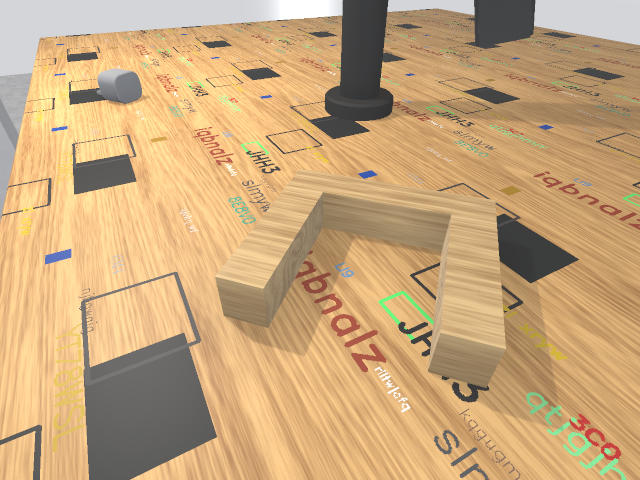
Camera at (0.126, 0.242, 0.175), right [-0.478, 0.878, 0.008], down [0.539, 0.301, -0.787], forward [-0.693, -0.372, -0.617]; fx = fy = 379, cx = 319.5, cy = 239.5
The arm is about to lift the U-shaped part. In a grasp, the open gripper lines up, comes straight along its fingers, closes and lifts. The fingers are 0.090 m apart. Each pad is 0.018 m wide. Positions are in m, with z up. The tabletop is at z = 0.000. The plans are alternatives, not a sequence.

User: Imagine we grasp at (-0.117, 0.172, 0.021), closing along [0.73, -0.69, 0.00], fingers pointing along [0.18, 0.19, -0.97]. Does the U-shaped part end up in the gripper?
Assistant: No.

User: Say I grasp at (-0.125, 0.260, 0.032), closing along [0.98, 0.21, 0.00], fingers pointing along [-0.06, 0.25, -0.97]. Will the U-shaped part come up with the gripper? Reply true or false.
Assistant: false

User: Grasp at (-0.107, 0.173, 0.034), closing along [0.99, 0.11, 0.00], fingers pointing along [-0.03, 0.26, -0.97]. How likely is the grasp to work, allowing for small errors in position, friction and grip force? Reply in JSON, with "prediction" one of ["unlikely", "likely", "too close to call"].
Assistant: {"prediction": "too close to call"}

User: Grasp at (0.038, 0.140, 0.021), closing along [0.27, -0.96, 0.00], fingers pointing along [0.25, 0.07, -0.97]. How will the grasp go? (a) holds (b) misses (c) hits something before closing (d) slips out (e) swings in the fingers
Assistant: b

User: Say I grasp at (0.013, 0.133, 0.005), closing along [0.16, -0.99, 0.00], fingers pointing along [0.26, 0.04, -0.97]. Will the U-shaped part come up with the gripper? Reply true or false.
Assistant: true

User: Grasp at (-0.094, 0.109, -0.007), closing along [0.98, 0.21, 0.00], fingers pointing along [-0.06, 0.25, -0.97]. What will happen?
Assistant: A finger hits the U-shaped part on the way in.
